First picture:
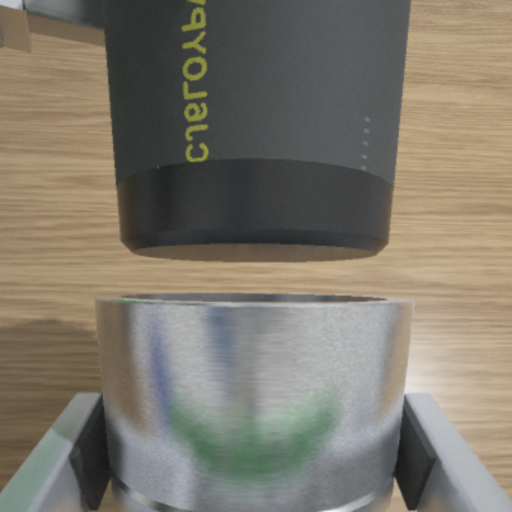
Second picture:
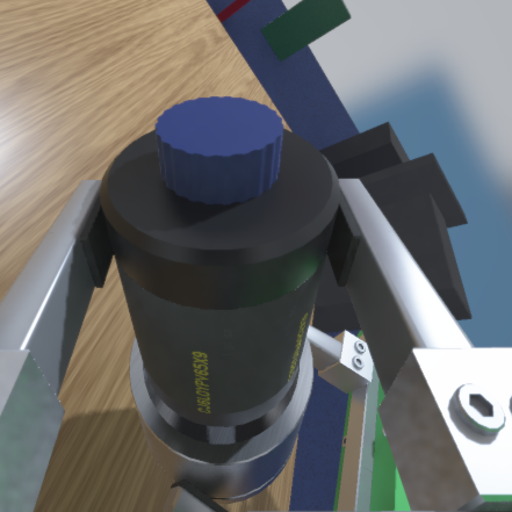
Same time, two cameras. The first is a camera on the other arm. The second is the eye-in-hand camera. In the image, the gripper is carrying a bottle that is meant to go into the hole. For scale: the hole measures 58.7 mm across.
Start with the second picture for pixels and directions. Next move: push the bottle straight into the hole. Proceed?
Yes. It's lined up and straight, so slide it straight in.
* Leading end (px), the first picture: [254, 256]
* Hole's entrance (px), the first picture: [254, 296]
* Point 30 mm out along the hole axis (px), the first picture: [255, 150]
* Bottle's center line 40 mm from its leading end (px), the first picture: [256, 43]
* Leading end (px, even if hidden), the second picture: [221, 336]
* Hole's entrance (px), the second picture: [220, 349]
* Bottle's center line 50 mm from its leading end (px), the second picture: [220, 241]
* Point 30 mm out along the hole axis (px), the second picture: [220, 301]
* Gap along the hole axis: 8.8 mm
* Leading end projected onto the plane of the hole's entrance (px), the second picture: [221, 349]
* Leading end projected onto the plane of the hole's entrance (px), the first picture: [254, 296]
